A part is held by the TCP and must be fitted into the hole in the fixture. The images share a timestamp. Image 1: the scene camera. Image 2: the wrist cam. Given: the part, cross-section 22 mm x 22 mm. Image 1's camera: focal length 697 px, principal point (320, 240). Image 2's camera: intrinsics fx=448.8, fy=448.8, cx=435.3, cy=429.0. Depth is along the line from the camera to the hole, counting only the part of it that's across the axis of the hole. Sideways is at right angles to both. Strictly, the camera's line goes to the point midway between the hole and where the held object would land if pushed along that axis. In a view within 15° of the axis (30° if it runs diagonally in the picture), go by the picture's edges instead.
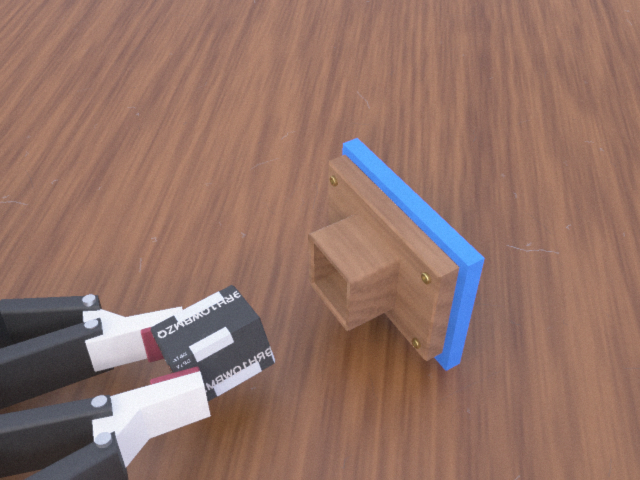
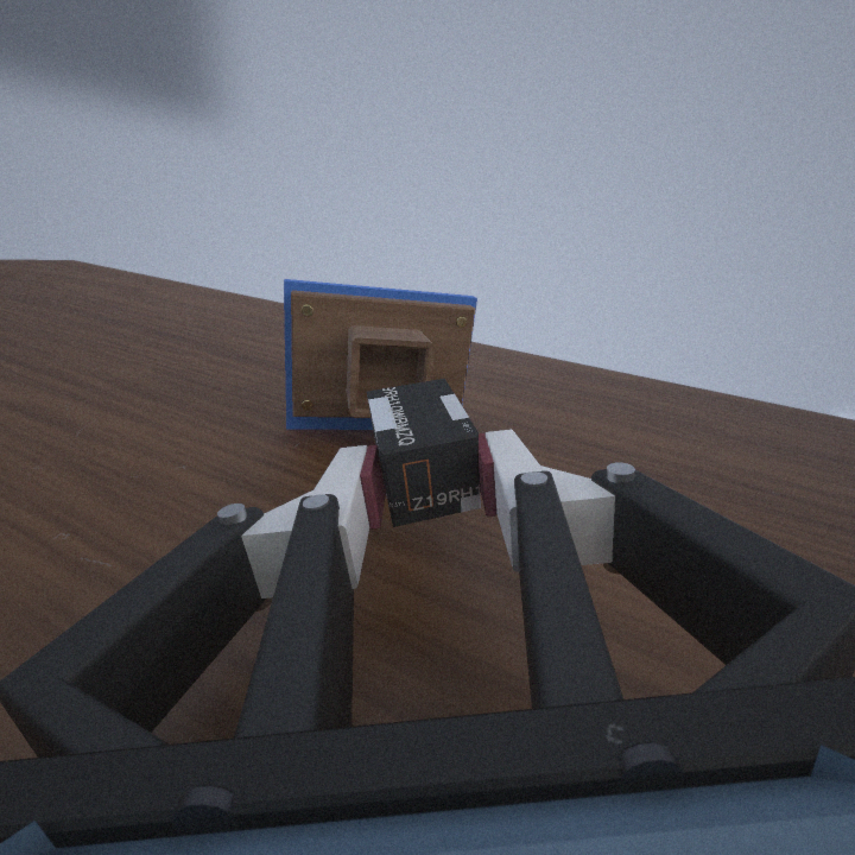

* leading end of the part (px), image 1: (254, 322)
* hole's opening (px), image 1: (328, 282)
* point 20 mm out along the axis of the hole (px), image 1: (279, 305)
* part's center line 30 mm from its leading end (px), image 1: (176, 366)
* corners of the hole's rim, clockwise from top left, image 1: (311, 241), (345, 282), (344, 323), (312, 283)
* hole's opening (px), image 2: (391, 380)
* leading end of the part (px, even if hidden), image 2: (409, 418)
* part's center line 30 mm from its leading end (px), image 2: (432, 478)
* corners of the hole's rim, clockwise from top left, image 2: (360, 346), (426, 350), (420, 411), (357, 409)
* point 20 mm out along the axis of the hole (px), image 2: (400, 400)
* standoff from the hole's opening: 31 mm
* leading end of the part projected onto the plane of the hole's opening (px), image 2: (394, 385)
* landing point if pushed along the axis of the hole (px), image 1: (329, 287)

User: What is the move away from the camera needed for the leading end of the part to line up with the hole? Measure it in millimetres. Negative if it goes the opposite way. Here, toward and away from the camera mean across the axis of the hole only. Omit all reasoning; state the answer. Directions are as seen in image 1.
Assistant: -1

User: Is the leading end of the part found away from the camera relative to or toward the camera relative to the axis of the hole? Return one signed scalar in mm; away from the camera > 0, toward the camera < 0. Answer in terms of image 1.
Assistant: 1

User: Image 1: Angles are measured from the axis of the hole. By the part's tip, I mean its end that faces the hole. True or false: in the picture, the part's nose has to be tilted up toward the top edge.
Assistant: False

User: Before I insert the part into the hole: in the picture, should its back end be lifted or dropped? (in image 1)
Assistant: Lifted

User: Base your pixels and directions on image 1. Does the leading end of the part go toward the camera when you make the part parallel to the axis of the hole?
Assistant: no

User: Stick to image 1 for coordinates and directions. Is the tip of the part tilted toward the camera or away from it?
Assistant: toward

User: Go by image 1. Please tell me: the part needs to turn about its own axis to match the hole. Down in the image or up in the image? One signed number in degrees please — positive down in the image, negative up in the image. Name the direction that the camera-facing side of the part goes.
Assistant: 12
